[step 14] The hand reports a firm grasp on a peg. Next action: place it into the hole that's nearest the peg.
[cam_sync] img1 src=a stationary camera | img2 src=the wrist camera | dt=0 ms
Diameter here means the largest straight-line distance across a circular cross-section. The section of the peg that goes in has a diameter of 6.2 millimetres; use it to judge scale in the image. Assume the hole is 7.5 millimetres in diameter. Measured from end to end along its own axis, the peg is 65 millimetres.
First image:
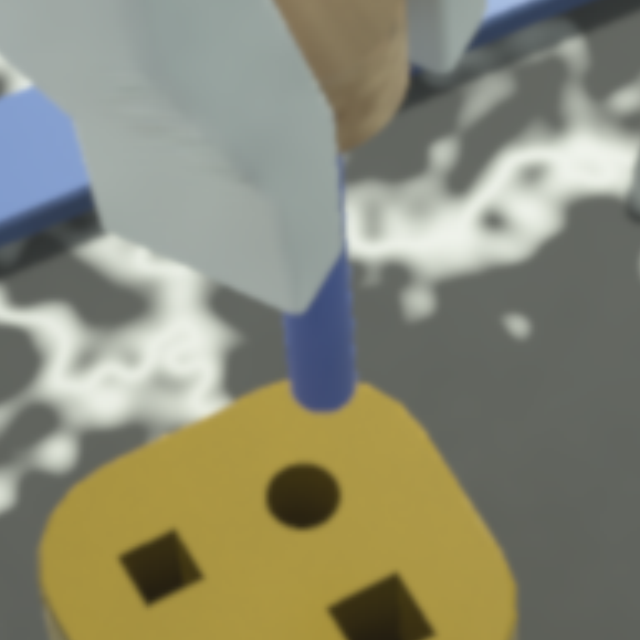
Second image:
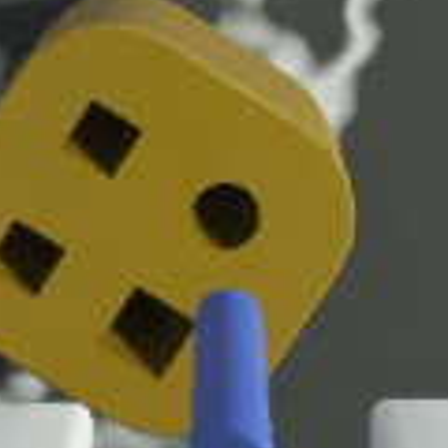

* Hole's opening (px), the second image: (225,216)
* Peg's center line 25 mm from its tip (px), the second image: (229,421)
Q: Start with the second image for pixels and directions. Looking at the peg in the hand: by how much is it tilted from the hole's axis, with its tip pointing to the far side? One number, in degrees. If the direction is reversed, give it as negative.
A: 0
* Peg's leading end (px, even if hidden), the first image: (323,387)
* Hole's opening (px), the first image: (303,496)
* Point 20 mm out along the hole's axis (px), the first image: (294,397)
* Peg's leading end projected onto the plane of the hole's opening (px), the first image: (332,509)
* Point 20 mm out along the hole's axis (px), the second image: (226,270)
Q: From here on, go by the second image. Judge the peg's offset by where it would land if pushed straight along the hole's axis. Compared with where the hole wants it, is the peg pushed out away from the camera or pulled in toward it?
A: Pushed out
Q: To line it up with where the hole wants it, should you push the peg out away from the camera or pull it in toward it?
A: Pull in
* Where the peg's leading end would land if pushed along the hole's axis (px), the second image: (225,245)
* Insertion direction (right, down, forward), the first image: [-0.01, 0.46, 0.89]
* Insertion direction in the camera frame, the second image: [-0.01, -0.18, 0.98]
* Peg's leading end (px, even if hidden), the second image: (227,318)
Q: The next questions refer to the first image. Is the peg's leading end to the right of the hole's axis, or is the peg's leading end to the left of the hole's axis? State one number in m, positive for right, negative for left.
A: 0.0028
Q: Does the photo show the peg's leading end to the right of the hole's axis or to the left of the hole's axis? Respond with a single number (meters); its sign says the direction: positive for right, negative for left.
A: 0.0028
